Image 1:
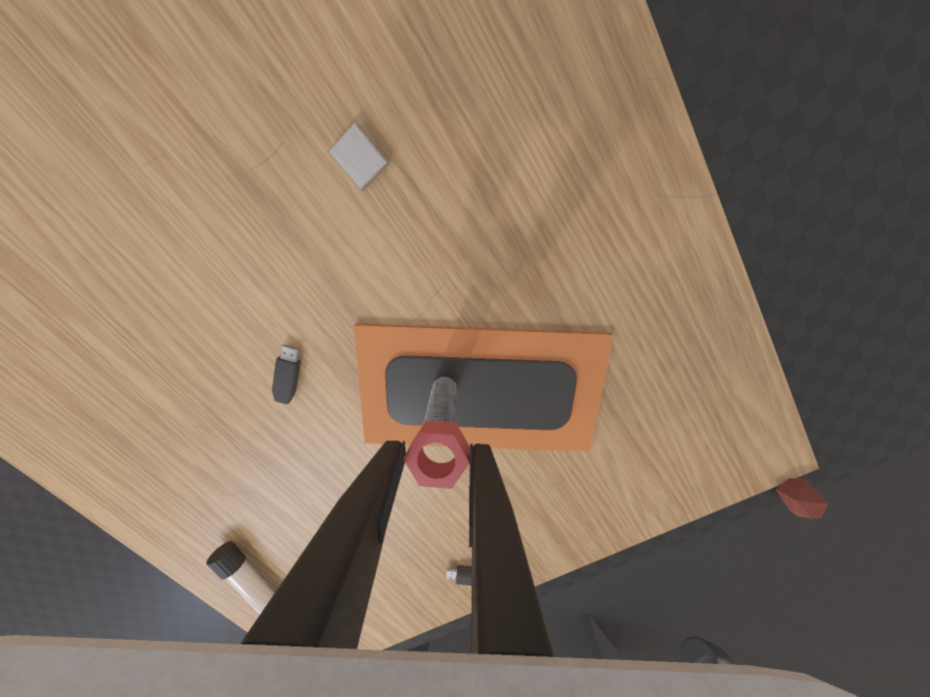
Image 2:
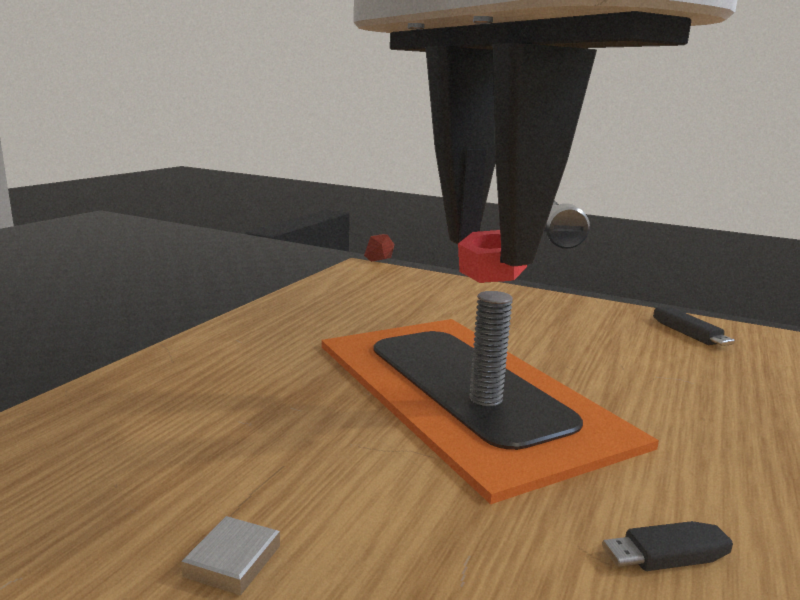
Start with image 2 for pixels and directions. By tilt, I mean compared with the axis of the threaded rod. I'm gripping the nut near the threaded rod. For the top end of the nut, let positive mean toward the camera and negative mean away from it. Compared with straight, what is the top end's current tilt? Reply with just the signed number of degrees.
8.8
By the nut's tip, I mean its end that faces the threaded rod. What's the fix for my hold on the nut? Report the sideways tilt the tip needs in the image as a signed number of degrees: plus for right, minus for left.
-6.0°
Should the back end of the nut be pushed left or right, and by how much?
Right, 6.0°
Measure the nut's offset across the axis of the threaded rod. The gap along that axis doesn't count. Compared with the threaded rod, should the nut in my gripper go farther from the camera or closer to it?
It should go closer to the camera.
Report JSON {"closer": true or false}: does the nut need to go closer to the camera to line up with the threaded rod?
{"closer": true}
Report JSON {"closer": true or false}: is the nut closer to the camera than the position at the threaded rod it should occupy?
{"closer": false}
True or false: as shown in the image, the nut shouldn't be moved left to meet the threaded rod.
True
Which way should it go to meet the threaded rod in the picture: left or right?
Right
